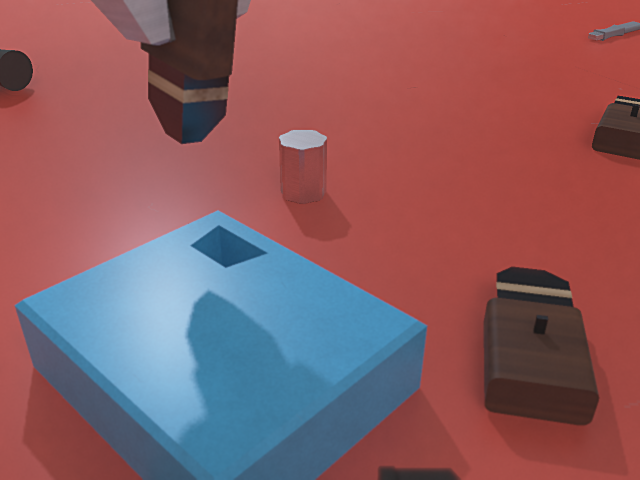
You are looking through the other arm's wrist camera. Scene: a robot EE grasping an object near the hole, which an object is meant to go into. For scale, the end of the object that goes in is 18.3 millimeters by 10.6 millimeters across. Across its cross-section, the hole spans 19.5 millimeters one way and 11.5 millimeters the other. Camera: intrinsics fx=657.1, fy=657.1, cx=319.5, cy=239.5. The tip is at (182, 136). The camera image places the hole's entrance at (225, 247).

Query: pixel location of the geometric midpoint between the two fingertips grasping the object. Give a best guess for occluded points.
(189, 29)

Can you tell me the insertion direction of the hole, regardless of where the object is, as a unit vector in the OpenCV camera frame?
[-0.01, 0.84, 0.54]

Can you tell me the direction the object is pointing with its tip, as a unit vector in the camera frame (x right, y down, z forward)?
[-0.16, 0.82, 0.55]

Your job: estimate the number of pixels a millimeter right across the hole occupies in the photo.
4.0

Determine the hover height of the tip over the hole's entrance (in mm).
26.0 mm

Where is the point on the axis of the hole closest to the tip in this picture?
(217, 153)

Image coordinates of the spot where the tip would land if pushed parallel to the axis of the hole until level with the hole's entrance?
(192, 228)

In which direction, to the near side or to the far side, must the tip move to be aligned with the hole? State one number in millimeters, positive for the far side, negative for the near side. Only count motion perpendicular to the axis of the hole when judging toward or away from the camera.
-10.8

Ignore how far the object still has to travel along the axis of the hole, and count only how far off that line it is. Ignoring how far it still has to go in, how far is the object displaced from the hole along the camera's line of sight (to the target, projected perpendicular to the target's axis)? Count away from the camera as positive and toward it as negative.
+10.8 mm

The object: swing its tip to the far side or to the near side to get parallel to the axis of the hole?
Near side

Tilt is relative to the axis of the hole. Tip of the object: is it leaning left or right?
Left.

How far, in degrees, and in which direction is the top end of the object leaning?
8.3° to the right
